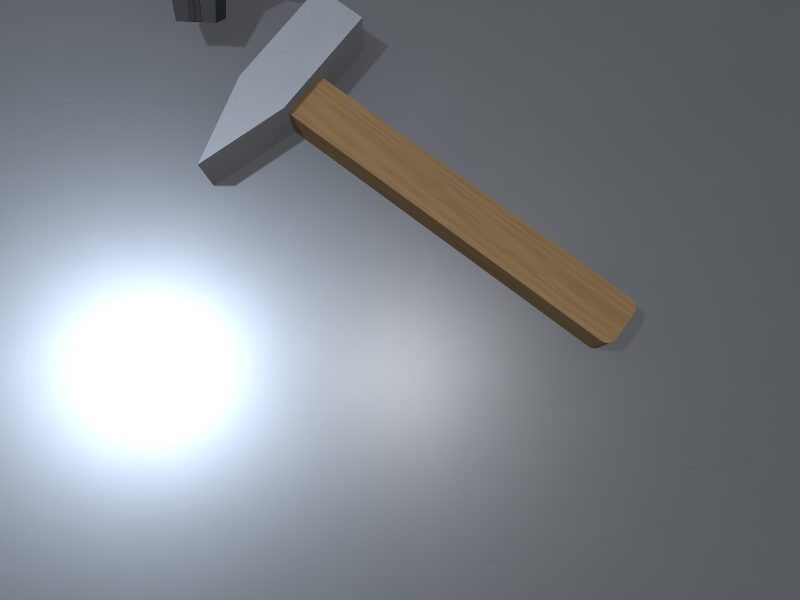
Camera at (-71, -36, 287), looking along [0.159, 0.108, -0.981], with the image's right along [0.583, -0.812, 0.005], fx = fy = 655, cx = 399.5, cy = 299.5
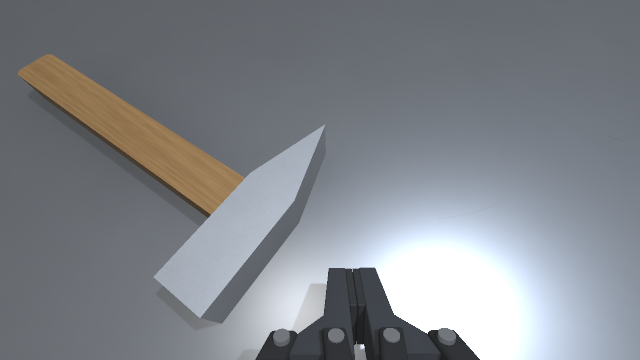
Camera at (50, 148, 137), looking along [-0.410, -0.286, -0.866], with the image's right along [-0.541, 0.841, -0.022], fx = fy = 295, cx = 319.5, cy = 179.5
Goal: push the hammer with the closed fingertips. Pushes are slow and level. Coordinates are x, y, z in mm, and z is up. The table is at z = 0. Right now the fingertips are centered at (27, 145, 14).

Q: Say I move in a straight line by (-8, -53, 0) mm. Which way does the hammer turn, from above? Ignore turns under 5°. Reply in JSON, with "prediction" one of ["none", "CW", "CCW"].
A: {"prediction": "CCW"}
